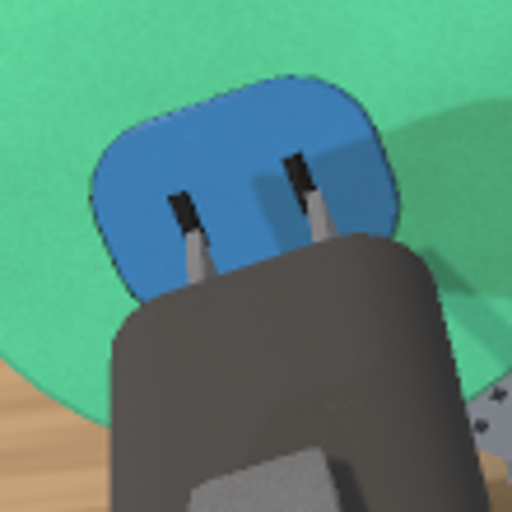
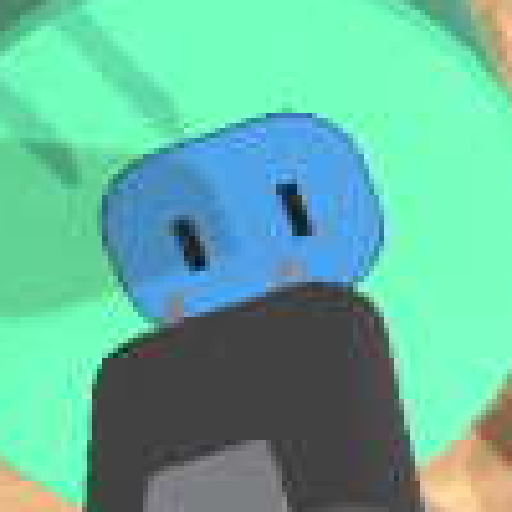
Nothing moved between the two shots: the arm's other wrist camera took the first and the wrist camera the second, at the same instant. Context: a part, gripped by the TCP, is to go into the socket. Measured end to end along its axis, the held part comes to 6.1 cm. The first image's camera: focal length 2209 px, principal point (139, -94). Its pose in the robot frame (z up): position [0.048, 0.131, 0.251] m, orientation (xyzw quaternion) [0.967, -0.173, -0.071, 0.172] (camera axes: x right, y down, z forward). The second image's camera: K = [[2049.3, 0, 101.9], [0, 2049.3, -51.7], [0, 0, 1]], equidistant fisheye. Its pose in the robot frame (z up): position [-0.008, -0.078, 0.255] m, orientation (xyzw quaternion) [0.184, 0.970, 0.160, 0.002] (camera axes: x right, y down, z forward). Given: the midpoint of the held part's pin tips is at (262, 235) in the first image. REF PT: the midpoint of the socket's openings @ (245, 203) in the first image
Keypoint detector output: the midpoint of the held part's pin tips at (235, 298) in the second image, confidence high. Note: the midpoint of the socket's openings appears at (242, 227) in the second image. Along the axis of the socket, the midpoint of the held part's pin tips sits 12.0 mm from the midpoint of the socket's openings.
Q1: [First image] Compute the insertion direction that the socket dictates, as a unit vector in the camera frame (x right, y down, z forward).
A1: [0.01, -0.34, 0.94]

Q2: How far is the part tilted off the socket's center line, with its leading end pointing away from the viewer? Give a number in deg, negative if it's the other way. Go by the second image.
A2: 3

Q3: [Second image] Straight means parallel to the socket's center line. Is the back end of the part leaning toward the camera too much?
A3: Yes

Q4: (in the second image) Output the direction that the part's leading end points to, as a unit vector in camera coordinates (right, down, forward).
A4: [0.03, -0.28, 0.96]

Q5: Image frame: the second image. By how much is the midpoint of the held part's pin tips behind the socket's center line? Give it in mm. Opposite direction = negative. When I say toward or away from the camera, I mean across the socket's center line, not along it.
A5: 2.4

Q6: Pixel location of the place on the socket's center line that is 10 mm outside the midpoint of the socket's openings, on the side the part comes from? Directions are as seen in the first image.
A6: (249, 248)

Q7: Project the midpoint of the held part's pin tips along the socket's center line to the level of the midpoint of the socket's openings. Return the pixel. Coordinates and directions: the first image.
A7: (258, 180)

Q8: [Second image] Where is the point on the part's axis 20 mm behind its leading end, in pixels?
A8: (241, 385)

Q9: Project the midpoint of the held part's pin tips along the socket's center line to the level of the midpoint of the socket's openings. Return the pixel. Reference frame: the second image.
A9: (230, 247)

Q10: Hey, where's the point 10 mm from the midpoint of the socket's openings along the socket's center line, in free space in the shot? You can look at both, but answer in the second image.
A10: (246, 269)

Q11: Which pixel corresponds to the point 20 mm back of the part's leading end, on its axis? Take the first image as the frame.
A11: (276, 349)

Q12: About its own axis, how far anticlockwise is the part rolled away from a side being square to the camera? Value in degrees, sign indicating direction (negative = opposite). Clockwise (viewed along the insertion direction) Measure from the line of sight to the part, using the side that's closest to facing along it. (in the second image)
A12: 16

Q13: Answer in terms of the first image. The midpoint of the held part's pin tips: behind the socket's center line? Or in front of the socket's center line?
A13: In front

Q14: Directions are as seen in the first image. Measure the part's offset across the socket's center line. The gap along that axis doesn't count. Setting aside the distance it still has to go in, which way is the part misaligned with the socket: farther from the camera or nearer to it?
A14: Nearer

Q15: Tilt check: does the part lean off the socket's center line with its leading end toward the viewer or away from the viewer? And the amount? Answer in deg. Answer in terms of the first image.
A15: Toward, 3°

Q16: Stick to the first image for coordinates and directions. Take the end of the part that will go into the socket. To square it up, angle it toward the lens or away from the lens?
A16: Away from the lens

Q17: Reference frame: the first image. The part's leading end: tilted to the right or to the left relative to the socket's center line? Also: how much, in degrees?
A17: Left, 1°
